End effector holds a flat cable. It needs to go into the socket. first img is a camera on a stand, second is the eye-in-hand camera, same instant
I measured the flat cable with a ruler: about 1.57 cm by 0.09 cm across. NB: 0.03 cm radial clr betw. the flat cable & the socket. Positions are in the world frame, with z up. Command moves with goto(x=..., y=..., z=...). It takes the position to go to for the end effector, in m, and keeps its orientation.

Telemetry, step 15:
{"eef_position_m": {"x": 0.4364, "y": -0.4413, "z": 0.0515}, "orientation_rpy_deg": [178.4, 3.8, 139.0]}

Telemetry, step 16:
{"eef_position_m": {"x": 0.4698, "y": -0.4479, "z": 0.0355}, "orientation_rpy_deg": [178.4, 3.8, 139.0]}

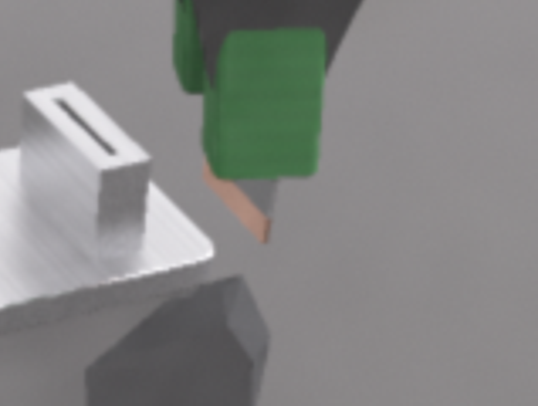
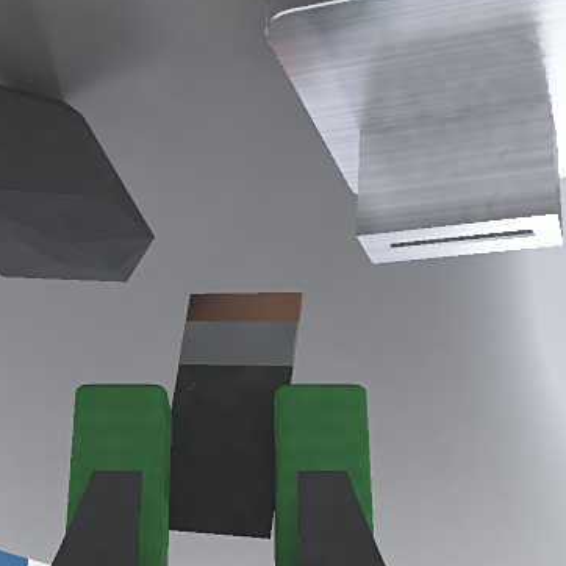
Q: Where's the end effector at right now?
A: {"x": 0.4698, "y": -0.4479, "z": 0.0355}
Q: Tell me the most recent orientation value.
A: [178.4, 3.8, 139.0]
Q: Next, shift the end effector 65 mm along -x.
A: goto(x=0.4048, y=-0.4479, z=0.0355)
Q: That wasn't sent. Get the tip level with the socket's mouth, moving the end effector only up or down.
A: goto(x=0.4698, y=-0.4479, z=0.0341)
